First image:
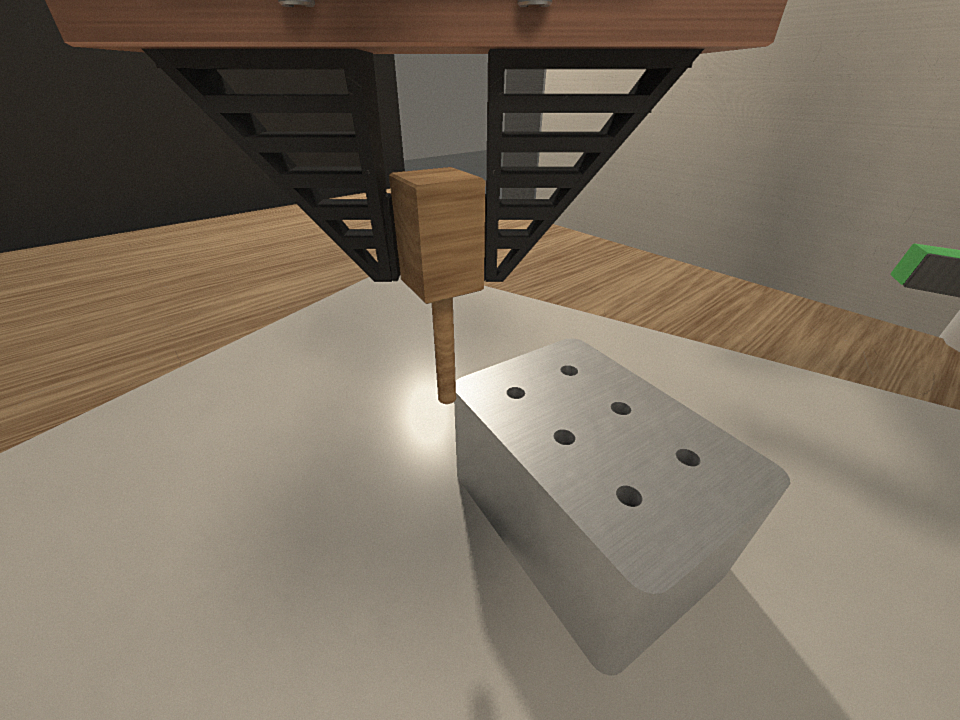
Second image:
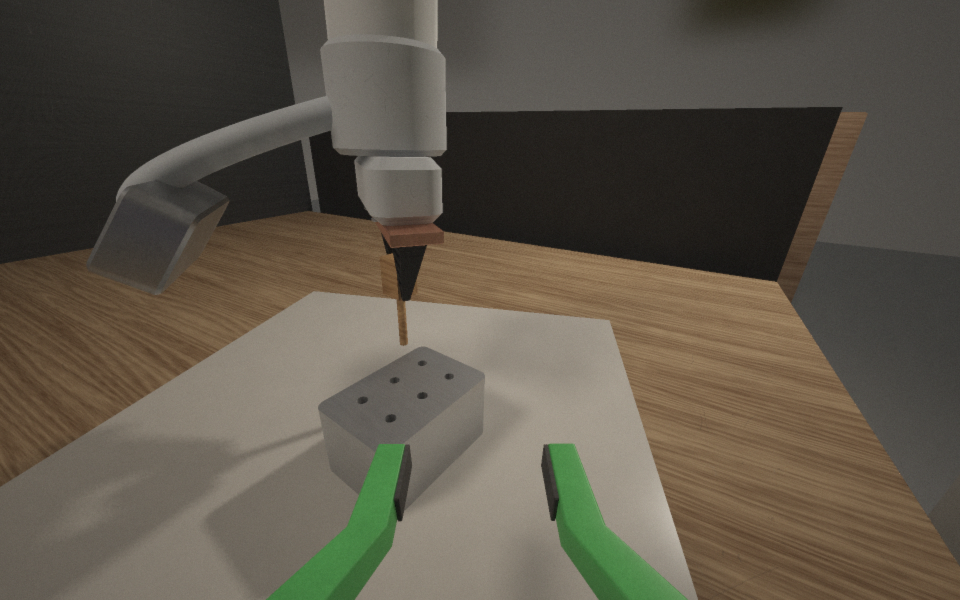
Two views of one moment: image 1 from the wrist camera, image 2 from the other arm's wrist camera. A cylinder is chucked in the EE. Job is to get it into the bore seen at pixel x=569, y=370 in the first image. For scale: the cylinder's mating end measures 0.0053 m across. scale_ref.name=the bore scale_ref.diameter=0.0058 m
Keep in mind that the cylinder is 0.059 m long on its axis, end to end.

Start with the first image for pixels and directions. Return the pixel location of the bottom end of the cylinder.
[447, 398]
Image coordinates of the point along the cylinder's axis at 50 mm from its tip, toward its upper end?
[438, 221]
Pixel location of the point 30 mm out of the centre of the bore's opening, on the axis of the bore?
[583, 286]
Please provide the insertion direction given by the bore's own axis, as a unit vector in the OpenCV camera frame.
[0.00, 0.82, 0.58]
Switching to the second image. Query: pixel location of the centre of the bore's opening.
[449, 376]
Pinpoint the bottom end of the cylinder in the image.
[404, 343]
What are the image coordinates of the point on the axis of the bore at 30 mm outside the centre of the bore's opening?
[448, 331]
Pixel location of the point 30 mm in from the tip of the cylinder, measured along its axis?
[400, 301]
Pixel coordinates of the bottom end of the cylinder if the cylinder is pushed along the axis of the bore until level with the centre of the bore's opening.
[404, 348]
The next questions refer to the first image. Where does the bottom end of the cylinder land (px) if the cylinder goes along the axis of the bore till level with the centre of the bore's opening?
[447, 408]
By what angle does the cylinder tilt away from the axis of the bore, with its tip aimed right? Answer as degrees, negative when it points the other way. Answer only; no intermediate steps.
0.0
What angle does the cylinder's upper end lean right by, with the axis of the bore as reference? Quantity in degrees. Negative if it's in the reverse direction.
0.0
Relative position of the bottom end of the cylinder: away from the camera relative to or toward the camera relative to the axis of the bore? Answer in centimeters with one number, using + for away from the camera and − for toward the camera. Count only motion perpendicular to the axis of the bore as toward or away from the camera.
-2.31
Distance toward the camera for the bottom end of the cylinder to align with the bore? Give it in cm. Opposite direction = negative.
-2.31
